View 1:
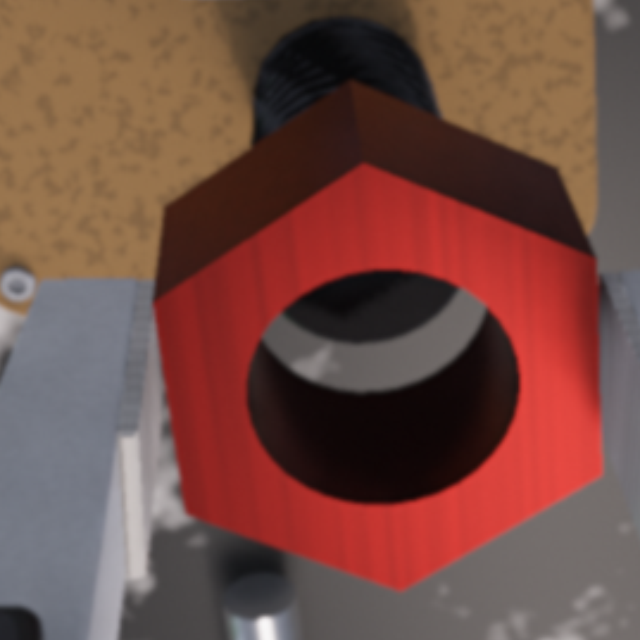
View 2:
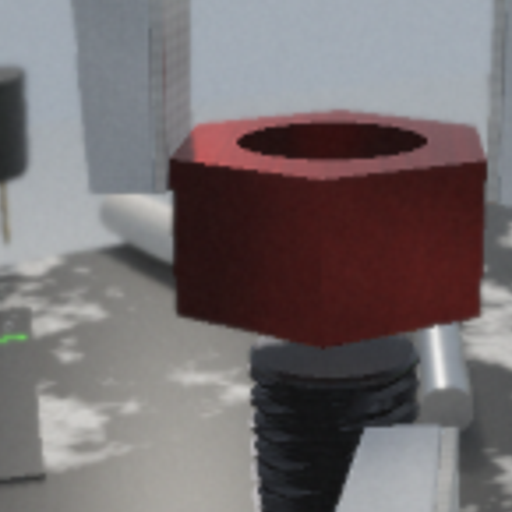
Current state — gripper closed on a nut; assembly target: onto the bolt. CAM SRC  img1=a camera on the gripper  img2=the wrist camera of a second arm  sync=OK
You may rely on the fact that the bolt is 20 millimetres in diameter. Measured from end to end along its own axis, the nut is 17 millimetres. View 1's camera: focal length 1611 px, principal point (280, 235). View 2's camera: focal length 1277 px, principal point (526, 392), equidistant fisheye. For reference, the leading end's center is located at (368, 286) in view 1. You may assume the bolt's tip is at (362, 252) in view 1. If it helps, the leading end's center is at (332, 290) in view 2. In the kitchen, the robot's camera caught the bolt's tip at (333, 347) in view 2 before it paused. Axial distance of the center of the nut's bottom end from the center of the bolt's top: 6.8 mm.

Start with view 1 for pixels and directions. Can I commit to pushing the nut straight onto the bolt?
Yes. It's lined up and straight, so slide it straight on.
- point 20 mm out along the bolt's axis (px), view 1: (378, 368)
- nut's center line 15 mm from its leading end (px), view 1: (381, 377)
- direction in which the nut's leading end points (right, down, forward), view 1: [-0.02, -0.43, 0.90]
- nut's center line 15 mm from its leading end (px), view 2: (331, 157)
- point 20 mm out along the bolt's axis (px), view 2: (332, 173)
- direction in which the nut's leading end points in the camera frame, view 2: [-0.05, 0.92, 0.39]
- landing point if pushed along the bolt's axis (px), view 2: (332, 347)
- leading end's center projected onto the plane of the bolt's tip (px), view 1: (363, 250)
